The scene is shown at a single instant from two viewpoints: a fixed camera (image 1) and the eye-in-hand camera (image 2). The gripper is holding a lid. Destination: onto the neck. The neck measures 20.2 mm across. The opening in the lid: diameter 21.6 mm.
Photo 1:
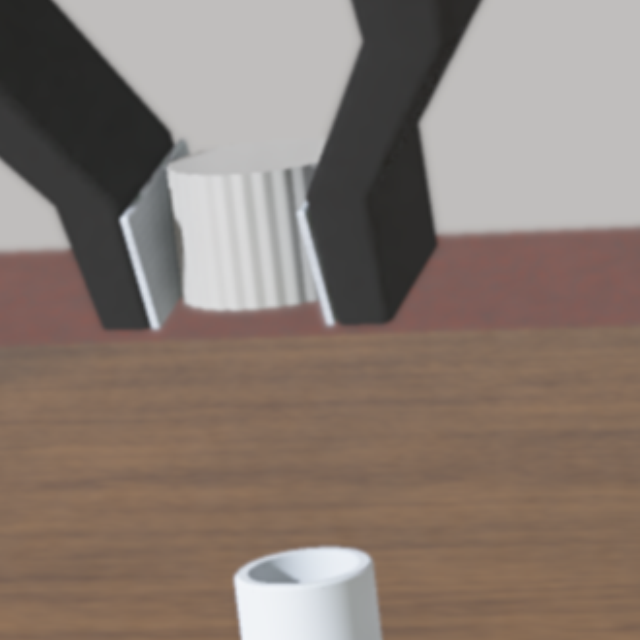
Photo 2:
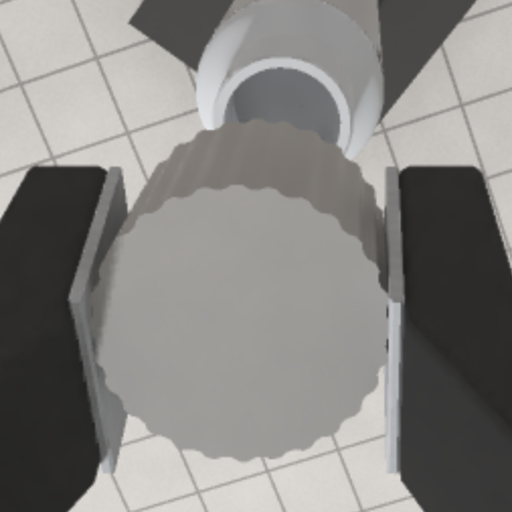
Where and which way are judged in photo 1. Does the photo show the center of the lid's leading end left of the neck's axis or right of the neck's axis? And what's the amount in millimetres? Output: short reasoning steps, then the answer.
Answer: Leading end at [274, 288], neck at [303, 567]
Gap along the axis ≈ 42.1 mm
Pushed straight on, it lands at [307, 567]
Its miss has a component of 3.5 px right
Scale that way ≈ 6.86 px/mm
Offset = 3.5 / 6.86 = 0.5 mm
Answer: 0.5 mm right
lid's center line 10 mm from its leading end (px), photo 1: [266, 221]
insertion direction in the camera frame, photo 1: [0.09, 0.98, 0.18]
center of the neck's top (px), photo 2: [282, 124]
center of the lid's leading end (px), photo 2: [259, 240]
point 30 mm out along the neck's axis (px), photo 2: [264, 199]
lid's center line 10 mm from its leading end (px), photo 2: [250, 281]
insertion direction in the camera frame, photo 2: [0.00, -0.26, 0.97]
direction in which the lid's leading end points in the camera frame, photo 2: [0.00, -0.26, 0.97]
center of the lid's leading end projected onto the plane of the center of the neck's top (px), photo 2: [286, 124]
